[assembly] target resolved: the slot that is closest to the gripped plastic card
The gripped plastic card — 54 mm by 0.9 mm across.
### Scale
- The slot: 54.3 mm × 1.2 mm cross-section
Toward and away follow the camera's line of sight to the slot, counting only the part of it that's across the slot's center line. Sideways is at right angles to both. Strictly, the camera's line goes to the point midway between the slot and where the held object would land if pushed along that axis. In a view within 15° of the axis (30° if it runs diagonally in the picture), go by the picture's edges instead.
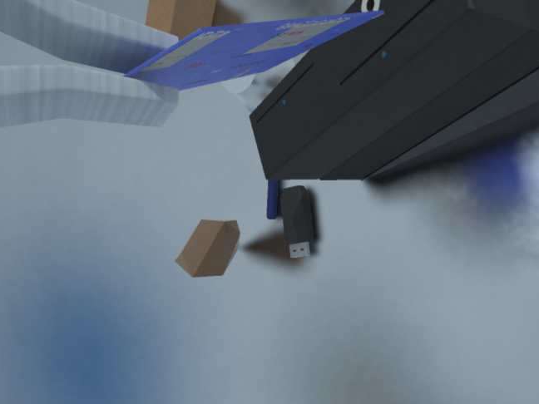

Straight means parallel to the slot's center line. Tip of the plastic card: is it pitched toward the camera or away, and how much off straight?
Away, 24°
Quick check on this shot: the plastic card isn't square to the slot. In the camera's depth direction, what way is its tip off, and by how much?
Away from the camera, 24°
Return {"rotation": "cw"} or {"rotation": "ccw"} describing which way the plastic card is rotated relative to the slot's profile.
{"rotation": "cw"}
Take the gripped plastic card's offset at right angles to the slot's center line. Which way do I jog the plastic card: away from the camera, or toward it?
toward
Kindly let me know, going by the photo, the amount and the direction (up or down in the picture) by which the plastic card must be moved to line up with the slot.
Up, 3.5 mm
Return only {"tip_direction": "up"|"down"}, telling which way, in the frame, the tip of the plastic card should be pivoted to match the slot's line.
{"tip_direction": "down"}
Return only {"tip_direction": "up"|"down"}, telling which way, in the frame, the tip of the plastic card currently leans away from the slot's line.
{"tip_direction": "up"}
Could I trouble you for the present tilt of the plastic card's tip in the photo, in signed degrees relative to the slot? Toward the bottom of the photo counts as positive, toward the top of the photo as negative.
-10°
